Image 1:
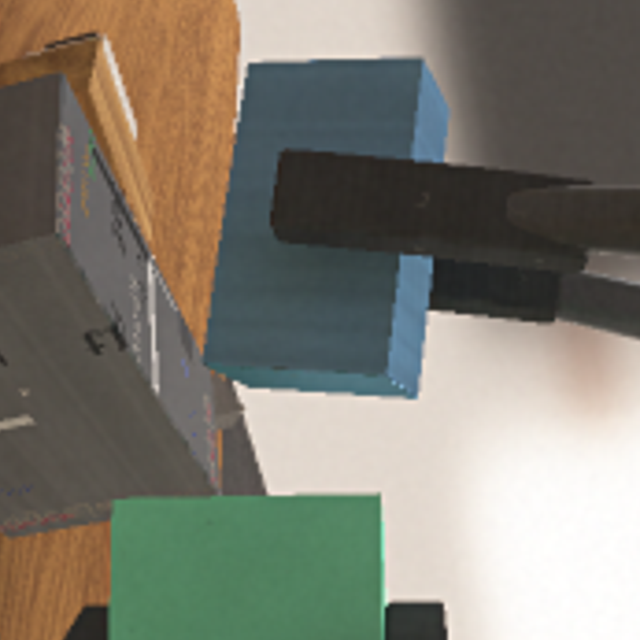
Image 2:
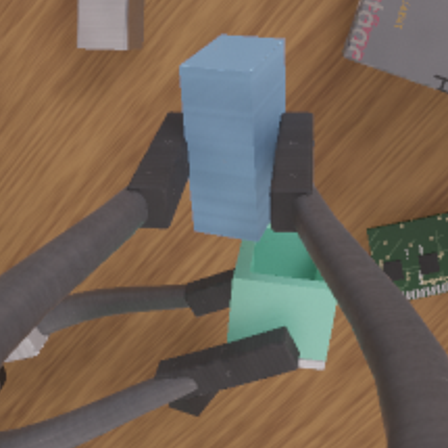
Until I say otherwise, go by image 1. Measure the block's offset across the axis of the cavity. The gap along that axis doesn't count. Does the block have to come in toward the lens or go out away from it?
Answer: out
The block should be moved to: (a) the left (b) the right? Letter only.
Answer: a
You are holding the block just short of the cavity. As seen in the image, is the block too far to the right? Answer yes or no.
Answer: Yes
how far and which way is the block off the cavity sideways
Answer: 6.7 mm right
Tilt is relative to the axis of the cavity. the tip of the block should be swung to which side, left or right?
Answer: right
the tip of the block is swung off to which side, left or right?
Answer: left
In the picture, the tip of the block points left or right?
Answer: left
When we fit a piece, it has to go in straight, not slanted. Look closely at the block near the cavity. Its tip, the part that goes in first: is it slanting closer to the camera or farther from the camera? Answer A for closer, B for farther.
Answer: B
